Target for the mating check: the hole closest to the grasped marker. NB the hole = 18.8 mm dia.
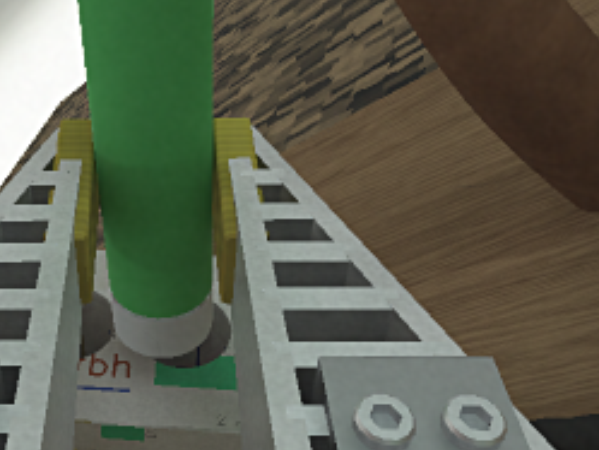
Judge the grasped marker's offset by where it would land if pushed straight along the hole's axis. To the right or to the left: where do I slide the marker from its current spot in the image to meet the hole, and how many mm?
To the right, 4 mm
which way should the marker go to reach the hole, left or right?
right
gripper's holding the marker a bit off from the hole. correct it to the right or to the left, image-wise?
to the right
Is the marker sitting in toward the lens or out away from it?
in
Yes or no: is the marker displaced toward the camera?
Yes
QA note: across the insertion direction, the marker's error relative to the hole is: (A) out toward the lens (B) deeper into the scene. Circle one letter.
A
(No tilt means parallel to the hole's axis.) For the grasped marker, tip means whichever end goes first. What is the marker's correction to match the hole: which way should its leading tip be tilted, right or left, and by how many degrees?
Left, 2 degrees
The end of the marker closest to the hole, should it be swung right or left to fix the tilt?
It should be swung left.
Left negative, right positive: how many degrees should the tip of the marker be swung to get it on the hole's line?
-2°
